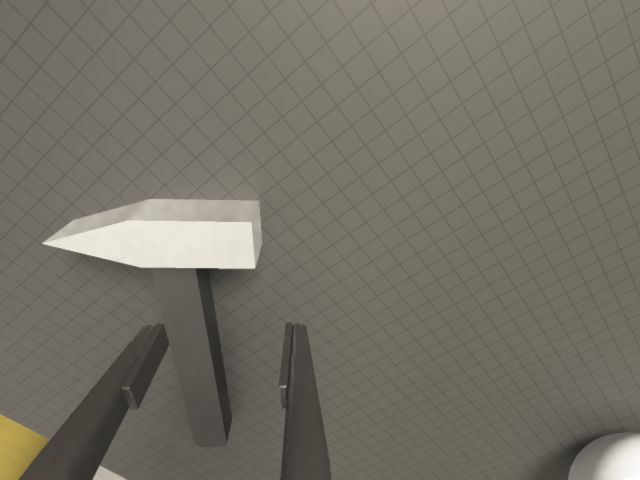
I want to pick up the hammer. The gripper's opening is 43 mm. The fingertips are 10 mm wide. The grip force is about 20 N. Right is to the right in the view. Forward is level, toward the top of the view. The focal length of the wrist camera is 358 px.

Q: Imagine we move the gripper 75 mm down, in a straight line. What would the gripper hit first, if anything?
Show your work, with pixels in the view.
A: Path of the gripper's tip: (226, 332) to (257, 234)
Height above the table: 67 mm to -8 mm
After 44 mm, a finger hits the hammer at (197, 267).
Answer: The hammer

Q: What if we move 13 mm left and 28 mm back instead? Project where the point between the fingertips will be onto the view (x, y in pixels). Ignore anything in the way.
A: (203, 385)

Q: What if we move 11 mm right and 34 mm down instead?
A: (269, 278)

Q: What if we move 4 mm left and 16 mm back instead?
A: (222, 363)
